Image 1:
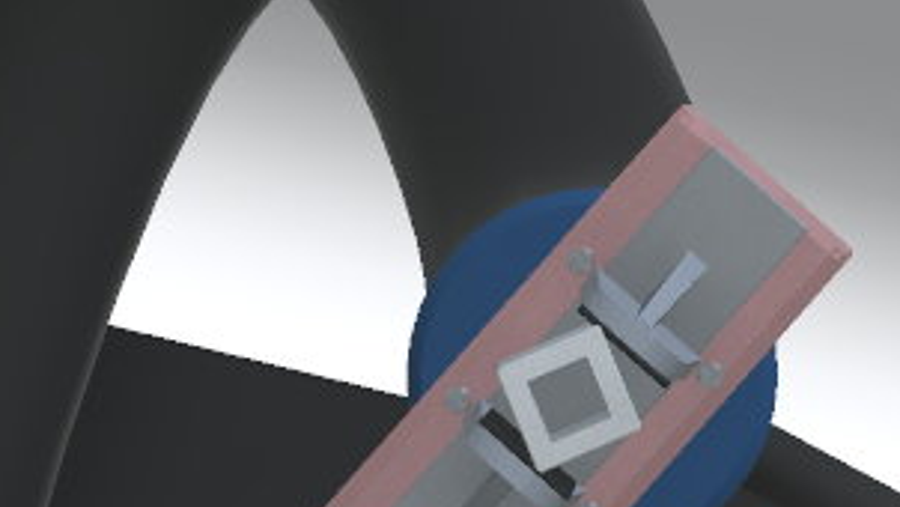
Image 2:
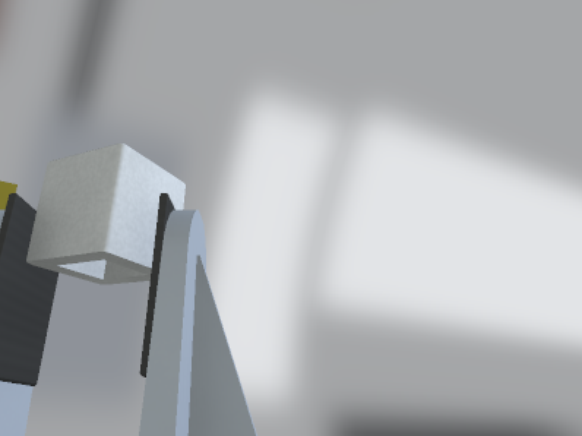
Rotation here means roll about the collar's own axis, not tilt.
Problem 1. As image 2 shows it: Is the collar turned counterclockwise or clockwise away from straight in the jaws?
counterclockwise

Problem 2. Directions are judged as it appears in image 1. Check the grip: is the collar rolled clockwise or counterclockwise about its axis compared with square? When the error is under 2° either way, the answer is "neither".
clockwise

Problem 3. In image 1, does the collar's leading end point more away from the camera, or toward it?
toward

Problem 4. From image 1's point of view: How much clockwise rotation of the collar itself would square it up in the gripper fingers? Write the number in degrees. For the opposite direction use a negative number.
-26

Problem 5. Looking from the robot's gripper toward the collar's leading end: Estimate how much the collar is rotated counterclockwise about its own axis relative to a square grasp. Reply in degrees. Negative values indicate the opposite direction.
26
